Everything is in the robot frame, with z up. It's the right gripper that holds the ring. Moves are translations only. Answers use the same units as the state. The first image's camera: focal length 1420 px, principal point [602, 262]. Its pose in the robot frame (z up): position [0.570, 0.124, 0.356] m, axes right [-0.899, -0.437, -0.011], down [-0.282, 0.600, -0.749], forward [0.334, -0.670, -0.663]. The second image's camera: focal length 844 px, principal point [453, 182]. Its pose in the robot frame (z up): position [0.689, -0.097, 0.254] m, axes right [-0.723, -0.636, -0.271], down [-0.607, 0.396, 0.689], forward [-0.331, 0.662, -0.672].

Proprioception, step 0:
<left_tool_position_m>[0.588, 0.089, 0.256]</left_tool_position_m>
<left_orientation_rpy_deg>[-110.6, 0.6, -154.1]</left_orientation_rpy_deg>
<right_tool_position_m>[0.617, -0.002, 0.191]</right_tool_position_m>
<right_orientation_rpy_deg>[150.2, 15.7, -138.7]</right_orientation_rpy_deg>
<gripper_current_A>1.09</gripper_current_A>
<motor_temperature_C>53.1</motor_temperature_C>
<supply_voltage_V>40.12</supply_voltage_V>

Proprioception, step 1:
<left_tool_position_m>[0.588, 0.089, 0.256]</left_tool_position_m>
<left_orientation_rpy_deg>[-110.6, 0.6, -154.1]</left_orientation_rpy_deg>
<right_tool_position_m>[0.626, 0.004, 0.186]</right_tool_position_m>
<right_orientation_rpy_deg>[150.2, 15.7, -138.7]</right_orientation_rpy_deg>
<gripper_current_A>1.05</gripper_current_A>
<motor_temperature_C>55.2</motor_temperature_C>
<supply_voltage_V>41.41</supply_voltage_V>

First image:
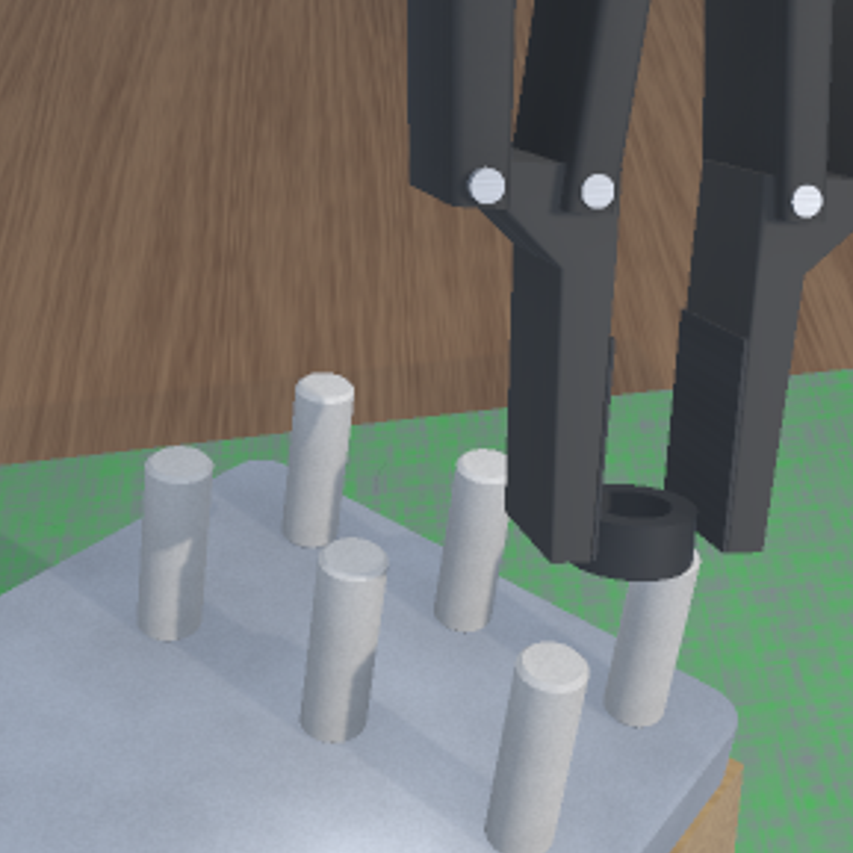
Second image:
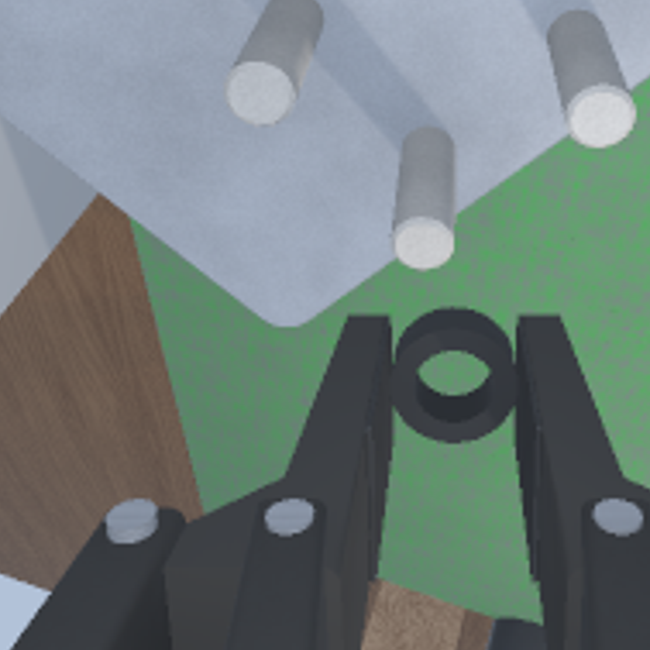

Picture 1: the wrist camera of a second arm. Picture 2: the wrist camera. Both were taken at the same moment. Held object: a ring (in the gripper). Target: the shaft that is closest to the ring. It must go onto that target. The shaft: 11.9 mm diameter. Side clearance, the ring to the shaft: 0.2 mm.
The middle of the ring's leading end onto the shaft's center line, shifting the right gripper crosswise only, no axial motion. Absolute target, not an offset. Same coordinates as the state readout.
[0.634, 0.004, 0.186]

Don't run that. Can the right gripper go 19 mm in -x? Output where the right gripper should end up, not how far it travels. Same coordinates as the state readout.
[0.607, 0.004, 0.186]

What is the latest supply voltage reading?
41.41 V
